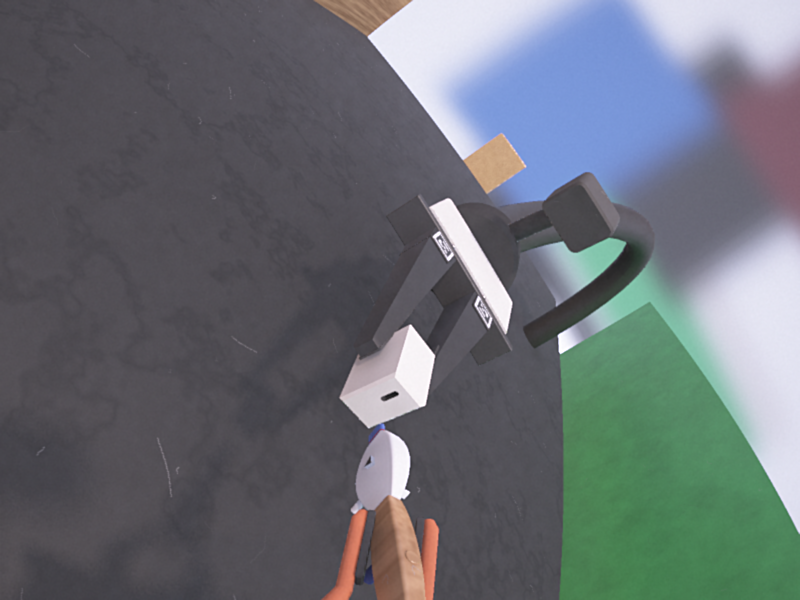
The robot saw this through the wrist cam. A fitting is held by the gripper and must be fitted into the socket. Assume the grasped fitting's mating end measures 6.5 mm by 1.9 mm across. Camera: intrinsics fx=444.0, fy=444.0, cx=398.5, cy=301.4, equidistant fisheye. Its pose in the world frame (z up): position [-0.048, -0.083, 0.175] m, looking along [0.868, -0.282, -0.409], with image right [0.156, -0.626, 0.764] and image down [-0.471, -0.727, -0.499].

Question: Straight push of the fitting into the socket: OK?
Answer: No. Swing the fitting's rear end 12° to the left and 21° further from the camera, pivoting on its tip. Roll it 18° clockwise, as seen from its rear end. Move the fitting 1 mm to the right and 1 mm nearer to the camera. Then guide it straight in.
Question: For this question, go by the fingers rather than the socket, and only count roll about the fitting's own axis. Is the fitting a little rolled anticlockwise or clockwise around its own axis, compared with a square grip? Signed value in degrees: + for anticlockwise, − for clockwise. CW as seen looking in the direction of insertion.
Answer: -29
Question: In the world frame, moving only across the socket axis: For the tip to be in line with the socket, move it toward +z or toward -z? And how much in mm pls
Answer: 1 mm +z
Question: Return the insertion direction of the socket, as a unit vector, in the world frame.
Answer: [1.00, 0.00, 0.03]
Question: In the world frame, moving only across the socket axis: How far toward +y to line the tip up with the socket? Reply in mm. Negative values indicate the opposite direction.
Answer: 0
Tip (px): (376, 431)
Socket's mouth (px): (389, 396)
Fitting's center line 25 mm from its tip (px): (383, 482)
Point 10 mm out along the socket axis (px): (383, 418)
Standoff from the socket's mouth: 15 mm
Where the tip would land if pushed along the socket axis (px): (386, 398)
